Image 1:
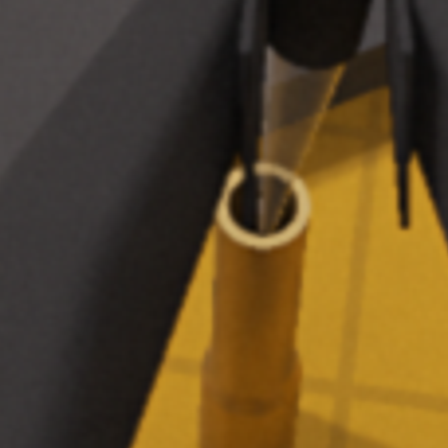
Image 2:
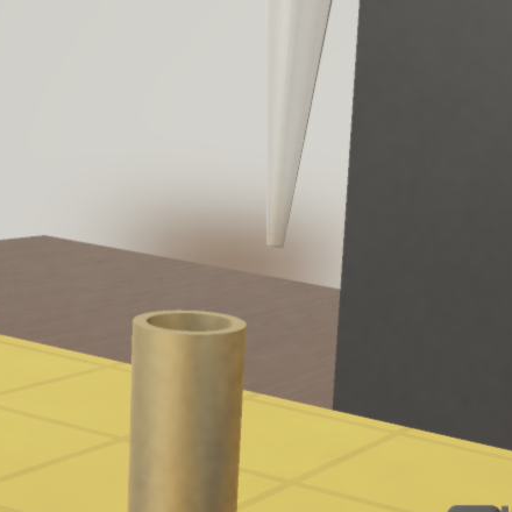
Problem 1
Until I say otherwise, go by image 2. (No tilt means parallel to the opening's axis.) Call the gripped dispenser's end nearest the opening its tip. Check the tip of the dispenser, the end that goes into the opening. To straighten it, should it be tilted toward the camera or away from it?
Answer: Away from it
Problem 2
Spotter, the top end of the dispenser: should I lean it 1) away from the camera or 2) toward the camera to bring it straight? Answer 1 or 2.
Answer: 2
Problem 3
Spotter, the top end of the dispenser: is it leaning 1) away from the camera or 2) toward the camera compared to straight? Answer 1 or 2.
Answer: 1
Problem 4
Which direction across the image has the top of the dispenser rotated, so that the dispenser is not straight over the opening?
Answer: Right
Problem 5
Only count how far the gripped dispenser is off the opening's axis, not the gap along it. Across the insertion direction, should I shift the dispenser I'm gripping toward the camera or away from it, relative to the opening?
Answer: I should shift it away from the camera.
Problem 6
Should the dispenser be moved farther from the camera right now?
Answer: Yes
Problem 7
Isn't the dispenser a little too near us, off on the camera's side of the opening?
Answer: Yes
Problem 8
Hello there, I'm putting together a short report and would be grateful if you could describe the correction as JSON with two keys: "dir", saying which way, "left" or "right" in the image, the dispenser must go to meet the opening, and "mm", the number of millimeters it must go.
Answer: {"dir": "left", "mm": 9.6}
